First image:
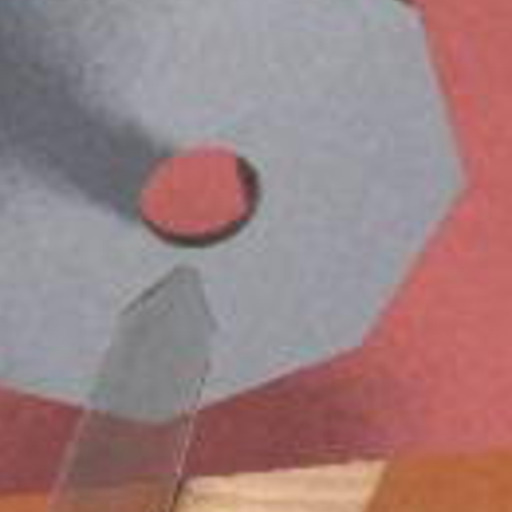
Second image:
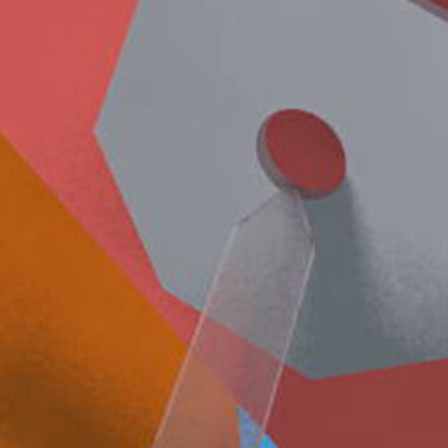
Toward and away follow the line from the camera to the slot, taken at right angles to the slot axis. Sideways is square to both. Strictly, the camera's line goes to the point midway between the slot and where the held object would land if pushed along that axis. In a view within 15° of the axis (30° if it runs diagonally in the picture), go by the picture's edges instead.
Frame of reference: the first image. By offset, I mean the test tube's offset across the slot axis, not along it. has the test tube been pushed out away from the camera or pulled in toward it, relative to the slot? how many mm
pushed out away from the camera, 2 mm

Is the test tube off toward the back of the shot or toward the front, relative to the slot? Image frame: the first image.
Toward the back

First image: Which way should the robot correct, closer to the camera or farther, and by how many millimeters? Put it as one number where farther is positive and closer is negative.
-2 mm

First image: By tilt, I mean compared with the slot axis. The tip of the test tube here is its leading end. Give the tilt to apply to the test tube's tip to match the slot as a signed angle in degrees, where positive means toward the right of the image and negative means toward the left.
-19°

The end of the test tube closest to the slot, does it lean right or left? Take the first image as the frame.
It leans right.

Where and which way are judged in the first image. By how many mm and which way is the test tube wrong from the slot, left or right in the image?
3 mm left

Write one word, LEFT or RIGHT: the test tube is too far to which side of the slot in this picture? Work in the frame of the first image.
LEFT

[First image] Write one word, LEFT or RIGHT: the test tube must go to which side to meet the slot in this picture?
RIGHT
